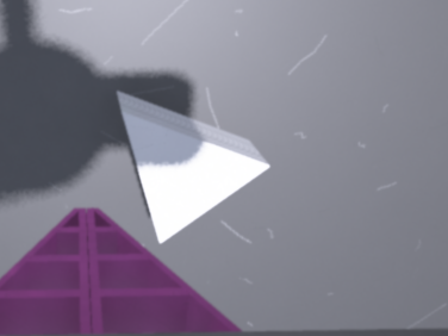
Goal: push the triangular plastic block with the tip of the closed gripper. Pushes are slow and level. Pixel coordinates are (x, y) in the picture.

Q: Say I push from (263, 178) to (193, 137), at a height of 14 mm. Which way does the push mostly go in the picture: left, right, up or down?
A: left

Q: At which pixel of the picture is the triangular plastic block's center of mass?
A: (178, 162)

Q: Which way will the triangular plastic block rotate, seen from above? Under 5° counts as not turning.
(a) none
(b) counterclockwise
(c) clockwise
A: b
